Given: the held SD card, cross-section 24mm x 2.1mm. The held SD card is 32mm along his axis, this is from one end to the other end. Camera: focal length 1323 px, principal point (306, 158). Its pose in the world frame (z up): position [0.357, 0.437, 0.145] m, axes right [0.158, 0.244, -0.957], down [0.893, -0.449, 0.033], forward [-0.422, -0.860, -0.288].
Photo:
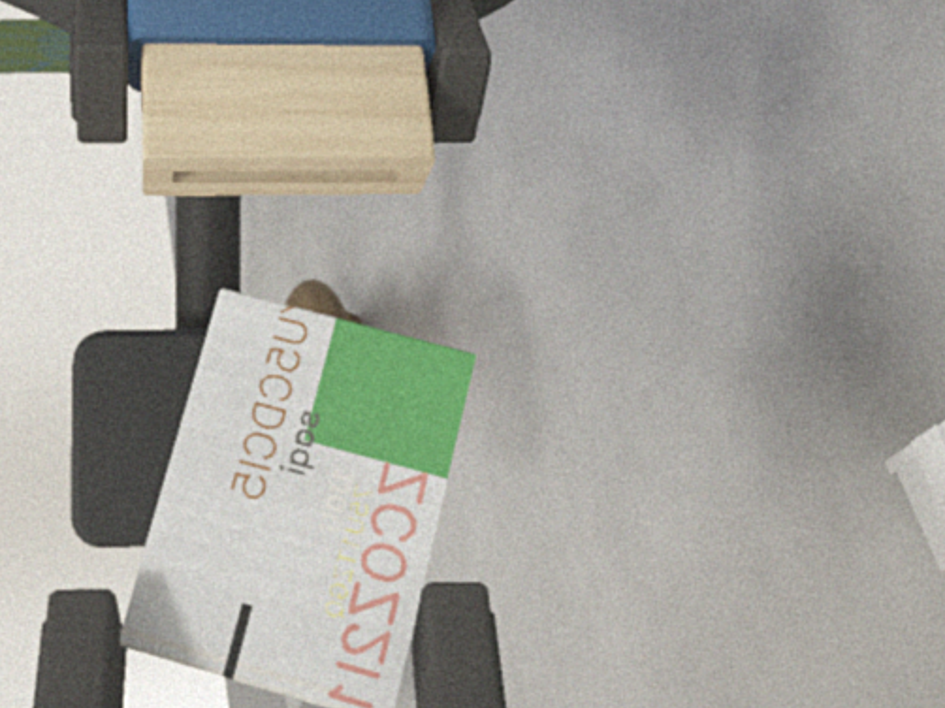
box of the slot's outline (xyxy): [172, 170, 402, 183]
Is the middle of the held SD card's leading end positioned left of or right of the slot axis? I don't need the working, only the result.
right
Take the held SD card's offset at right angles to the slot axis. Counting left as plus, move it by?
4.9 mm
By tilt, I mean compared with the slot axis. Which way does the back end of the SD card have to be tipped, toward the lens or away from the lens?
Toward the lens
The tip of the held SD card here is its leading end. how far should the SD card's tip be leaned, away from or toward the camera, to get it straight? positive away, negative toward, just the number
+10°
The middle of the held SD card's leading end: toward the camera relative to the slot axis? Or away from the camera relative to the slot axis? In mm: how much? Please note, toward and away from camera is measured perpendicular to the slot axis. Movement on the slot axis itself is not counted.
13.7 mm toward
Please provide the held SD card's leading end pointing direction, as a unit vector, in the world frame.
[-0.90, 0.25, -0.36]
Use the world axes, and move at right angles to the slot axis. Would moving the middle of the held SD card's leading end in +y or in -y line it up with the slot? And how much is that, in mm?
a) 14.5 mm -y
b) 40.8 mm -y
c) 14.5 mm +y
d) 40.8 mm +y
a
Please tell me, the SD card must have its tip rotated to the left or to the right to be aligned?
To the left.
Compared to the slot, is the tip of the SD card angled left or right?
Right.
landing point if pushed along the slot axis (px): (330, 112)
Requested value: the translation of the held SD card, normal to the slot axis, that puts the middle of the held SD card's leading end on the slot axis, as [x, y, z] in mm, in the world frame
[-0.1, -14.5, 0.9]
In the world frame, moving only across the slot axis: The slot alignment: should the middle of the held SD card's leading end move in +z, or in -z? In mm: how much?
0.9 mm +z
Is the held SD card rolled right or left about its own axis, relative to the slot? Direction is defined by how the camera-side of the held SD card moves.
left
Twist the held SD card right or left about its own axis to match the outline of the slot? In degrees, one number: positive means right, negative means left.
9
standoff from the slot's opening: 21.9 mm
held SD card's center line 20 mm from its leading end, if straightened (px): (365, 546)
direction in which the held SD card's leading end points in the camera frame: [0.26, -0.93, 0.27]
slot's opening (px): (287, 176)
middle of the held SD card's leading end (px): (347, 322)
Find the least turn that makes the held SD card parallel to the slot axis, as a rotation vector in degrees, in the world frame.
[-1, 16, 14]
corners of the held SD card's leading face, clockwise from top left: (220, 288), (476, 353), (475, 357), (223, 292)
